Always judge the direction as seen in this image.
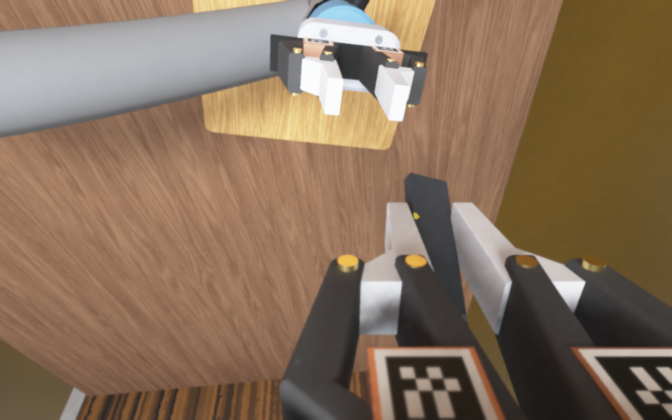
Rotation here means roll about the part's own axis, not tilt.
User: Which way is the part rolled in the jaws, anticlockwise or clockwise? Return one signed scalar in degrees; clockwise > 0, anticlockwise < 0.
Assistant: 19
